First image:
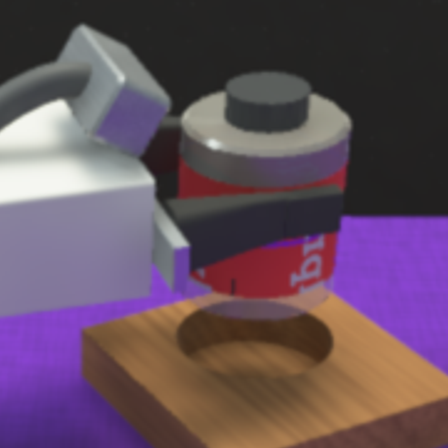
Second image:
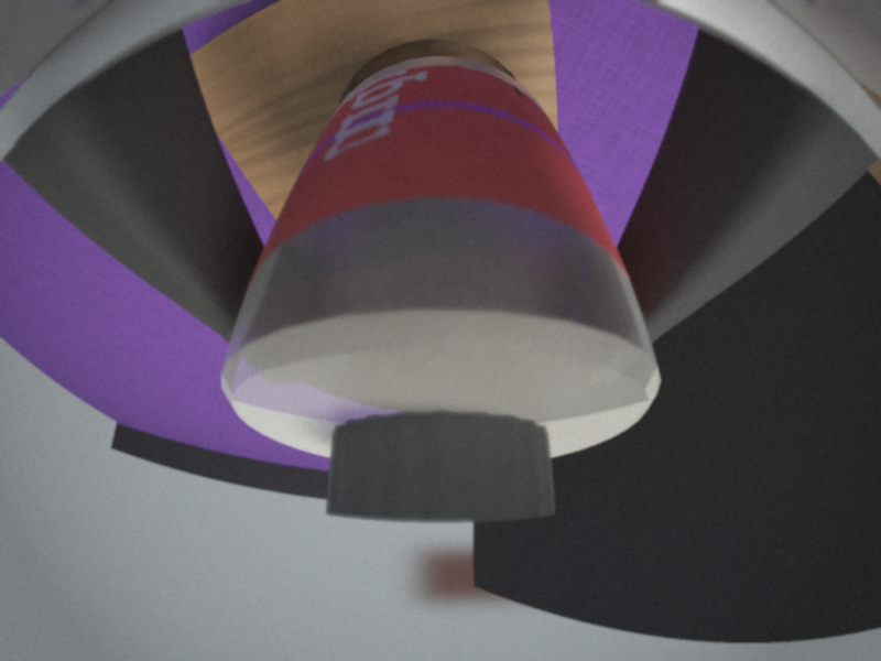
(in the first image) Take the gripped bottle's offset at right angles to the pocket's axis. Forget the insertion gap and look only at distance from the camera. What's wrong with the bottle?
Too far from the camera.
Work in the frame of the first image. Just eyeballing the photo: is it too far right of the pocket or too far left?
It's too far left.
